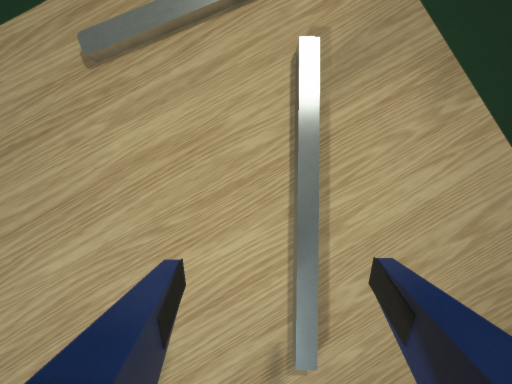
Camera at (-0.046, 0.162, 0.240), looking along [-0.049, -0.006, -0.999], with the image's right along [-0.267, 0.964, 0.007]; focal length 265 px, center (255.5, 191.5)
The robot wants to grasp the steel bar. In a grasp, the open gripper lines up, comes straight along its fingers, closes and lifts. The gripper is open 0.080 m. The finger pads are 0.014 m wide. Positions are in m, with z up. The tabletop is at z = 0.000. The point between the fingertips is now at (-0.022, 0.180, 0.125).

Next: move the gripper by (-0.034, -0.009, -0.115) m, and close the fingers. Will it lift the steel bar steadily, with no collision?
No

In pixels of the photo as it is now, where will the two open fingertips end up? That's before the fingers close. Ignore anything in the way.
(220, 197) and (312, 197)

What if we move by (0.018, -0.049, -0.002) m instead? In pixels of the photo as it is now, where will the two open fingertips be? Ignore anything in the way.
(66, 281) and (250, 279)

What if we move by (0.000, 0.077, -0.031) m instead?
(335, 295) and (482, 294)

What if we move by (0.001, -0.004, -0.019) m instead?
(185, 261) and (345, 260)

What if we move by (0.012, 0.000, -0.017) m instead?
(186, 287) and (349, 285)

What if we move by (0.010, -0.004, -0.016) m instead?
(179, 280) and (343, 279)

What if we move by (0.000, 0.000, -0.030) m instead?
(199, 257) and (346, 256)

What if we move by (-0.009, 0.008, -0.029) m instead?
(218, 246) and (366, 245)

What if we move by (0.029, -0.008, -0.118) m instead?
(201, 267) and (294, 267)
